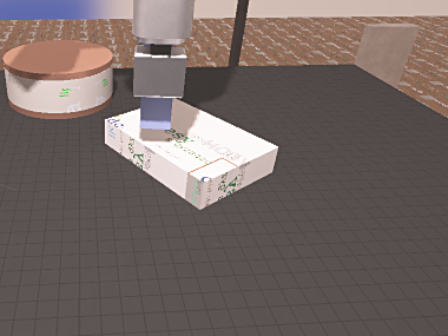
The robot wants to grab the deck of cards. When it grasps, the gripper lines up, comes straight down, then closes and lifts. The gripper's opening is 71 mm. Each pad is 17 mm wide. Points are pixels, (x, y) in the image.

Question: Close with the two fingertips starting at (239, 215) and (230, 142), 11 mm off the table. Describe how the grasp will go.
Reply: A finger hits the deck of cards on the way in.
